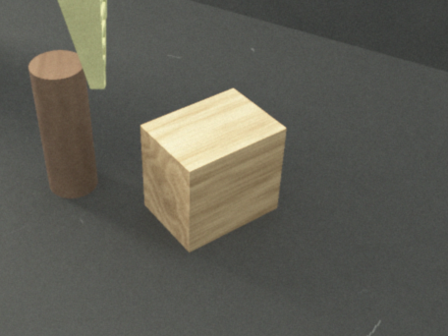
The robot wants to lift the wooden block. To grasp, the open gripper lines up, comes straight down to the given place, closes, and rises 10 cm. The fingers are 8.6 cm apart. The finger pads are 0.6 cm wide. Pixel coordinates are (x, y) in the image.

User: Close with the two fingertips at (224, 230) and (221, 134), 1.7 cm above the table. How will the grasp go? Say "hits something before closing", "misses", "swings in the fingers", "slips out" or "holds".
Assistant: holds
